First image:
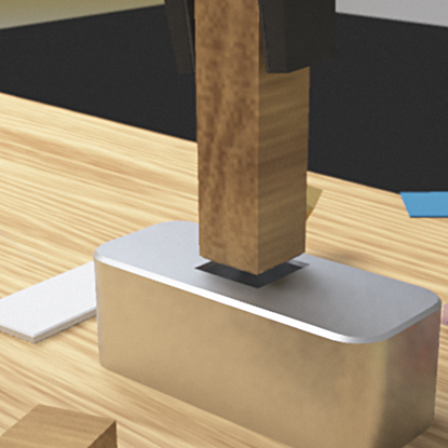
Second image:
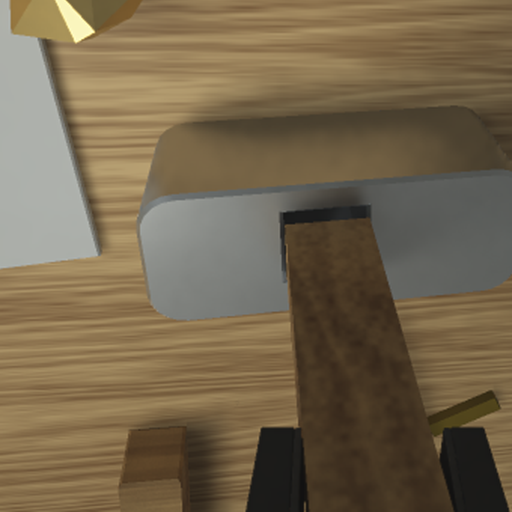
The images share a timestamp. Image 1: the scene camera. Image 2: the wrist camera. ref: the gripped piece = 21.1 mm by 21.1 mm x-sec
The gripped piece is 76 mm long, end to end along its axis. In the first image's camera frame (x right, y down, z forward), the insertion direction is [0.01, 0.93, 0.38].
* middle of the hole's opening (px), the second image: [325, 244]

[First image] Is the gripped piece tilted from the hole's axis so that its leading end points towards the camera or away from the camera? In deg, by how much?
0°
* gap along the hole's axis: 3 mm
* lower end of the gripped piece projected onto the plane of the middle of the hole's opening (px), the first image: [252, 266]
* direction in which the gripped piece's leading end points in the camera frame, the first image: [0.01, 0.93, 0.38]
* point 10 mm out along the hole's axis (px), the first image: [252, 232]
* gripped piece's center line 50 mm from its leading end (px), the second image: [360, 443]
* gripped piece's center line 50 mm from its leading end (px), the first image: [252, 79]
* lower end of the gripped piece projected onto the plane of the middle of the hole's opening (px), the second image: [326, 244]
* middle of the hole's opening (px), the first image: [252, 266]
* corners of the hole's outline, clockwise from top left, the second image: [283, 214], [367, 207], [365, 272], [286, 279]
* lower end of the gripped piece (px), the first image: [252, 257]
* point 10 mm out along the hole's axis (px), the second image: [330, 272]
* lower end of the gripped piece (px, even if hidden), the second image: [327, 251]
